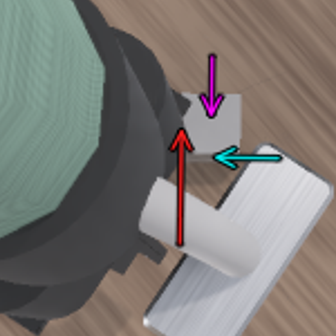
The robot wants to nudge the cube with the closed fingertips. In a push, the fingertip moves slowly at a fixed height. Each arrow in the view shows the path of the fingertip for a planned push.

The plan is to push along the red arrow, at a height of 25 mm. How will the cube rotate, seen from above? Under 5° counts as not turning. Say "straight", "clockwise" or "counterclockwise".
clockwise
